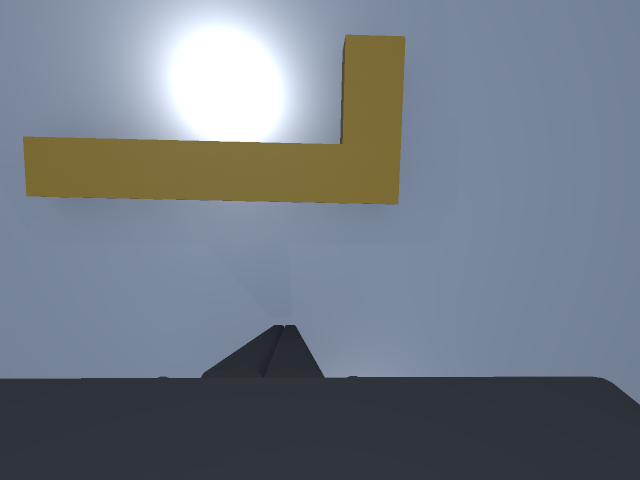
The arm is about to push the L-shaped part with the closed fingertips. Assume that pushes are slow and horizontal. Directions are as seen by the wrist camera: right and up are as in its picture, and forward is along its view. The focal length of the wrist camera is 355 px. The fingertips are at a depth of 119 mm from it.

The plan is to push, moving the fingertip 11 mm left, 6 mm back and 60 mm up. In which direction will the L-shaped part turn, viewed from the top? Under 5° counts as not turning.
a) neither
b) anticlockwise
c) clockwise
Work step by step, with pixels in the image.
The push goes from [284, 334] to [247, 151].
In the image, it goes mostly up.
The center of mass is at [251, 156].
The push's line passes through the center of mass.
Pushing up, through the center of mass, slides it with almost no turn.
Answer: a

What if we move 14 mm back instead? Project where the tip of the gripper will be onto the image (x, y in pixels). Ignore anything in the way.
[281, 347]
